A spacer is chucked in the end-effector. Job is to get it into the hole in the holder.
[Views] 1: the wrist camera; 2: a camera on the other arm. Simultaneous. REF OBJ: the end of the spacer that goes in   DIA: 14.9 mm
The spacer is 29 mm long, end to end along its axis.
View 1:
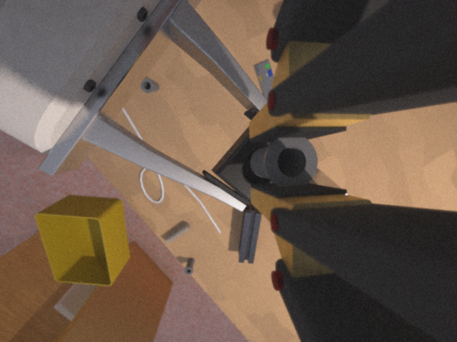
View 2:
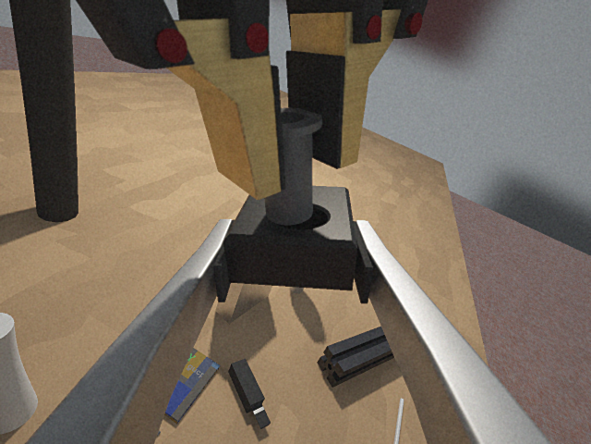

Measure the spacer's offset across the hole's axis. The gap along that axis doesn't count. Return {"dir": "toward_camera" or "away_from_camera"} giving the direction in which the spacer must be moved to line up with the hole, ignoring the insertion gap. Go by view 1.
{"dir": "toward_camera"}
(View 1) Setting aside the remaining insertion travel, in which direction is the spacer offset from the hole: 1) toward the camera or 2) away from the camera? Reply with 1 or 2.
2
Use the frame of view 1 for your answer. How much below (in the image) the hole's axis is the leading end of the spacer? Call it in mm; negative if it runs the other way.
-3.3
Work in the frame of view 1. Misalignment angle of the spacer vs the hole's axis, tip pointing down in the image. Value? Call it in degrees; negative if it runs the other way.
5
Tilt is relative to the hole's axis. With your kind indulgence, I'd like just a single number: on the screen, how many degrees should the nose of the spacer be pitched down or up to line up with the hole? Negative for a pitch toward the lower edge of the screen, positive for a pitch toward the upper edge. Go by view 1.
+5°
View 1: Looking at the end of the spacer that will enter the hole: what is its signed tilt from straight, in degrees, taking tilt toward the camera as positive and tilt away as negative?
-4°
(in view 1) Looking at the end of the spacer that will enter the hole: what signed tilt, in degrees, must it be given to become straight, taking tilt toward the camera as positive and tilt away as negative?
4°
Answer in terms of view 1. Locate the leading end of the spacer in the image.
x=264, y=162
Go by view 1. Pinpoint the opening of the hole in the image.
x=259, y=168
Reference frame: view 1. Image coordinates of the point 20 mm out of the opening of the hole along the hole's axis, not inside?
x=277, y=173
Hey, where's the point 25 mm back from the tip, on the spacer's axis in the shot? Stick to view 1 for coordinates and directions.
x=286, y=162
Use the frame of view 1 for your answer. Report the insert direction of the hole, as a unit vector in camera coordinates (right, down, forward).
[-0.21, -0.13, 0.97]
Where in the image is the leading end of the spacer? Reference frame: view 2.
x=289, y=211
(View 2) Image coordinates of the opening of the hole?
x=300, y=214
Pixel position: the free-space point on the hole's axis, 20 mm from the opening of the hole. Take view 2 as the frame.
x=301, y=152
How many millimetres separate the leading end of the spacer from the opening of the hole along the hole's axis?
1.0 mm
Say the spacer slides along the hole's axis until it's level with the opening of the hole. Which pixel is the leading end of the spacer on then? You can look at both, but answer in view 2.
x=289, y=214
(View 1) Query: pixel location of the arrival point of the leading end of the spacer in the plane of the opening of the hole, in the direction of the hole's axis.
x=263, y=162
